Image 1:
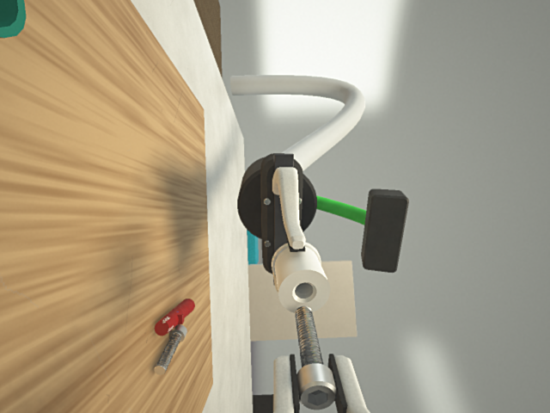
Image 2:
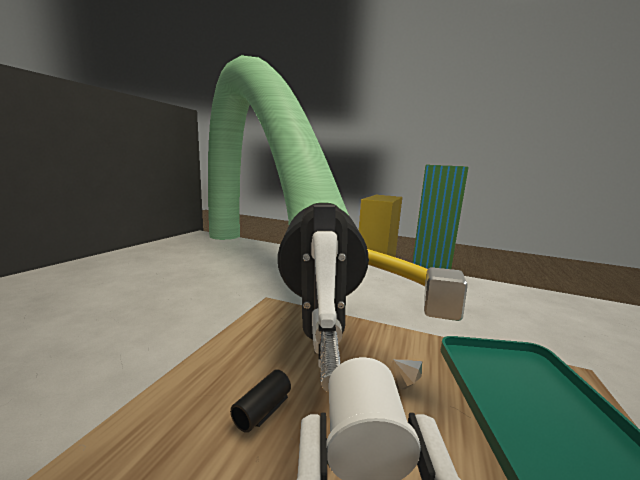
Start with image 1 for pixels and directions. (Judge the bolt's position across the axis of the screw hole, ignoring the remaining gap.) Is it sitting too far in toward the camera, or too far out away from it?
Too far out away from it
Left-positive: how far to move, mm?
-3 mm
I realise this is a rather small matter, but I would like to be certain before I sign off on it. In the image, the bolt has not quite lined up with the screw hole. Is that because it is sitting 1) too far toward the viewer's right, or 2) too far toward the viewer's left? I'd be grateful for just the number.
2
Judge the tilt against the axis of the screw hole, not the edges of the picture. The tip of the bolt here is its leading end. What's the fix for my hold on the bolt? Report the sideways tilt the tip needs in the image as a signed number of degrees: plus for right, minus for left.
-3°
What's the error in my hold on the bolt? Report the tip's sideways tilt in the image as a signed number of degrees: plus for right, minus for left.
3°
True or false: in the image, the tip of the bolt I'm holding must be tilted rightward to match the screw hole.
False
